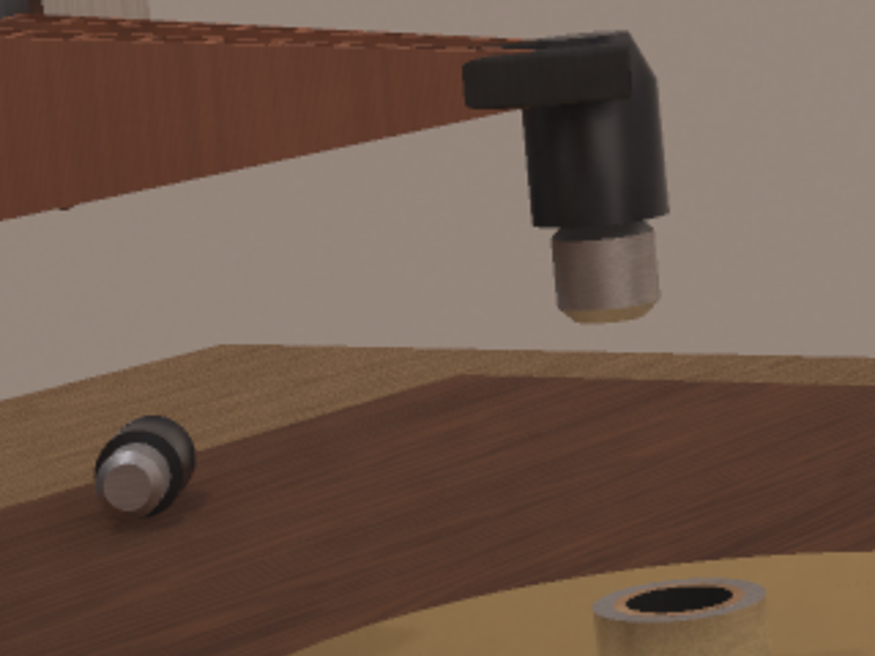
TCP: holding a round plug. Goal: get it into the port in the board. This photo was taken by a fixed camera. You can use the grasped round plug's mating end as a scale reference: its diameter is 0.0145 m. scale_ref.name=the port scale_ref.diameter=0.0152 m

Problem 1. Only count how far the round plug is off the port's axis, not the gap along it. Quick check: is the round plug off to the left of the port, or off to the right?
It's off to the left.

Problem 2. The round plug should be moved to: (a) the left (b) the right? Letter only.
b
